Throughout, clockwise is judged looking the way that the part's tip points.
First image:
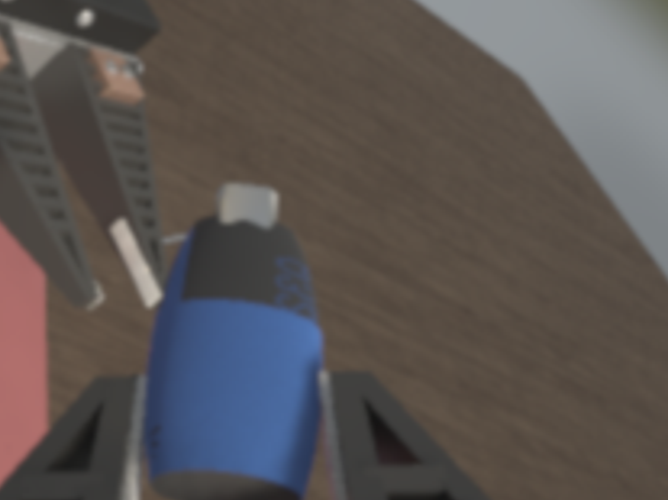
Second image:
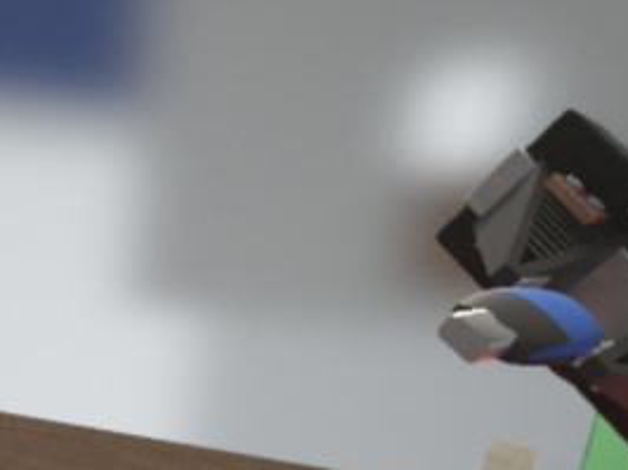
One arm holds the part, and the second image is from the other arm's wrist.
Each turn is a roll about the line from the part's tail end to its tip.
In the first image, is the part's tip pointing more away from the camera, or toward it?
Away
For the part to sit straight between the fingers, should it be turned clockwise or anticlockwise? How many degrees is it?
Anticlockwise, 6.7°
